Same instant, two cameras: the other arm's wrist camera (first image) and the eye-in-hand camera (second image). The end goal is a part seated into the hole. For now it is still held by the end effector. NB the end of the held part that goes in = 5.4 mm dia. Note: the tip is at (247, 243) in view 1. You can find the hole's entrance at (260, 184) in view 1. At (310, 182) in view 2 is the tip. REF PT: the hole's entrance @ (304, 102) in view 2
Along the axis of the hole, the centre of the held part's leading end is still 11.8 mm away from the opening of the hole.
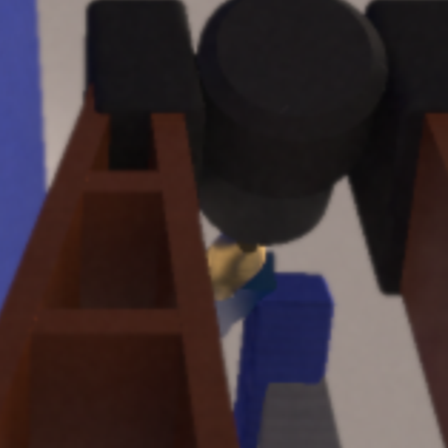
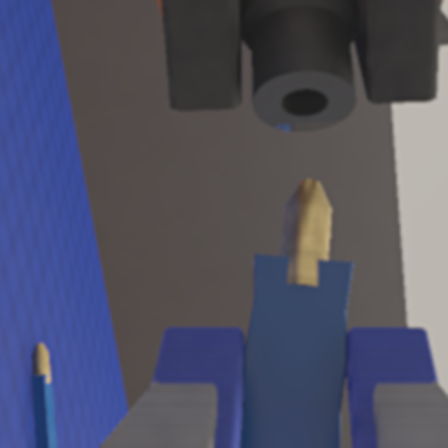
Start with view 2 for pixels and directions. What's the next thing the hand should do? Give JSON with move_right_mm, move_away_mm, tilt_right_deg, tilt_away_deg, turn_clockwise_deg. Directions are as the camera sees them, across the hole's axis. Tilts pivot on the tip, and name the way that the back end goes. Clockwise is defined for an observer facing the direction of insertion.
{"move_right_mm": 0.0, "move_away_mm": 0.3, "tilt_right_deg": 8, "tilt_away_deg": -10, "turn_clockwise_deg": 0}
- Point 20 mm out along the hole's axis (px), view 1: (238, 275)
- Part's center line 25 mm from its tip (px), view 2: (292, 404)
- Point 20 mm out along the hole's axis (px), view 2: (314, 245)
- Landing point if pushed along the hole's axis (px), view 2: (304, 101)
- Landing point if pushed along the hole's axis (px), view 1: (261, 187)
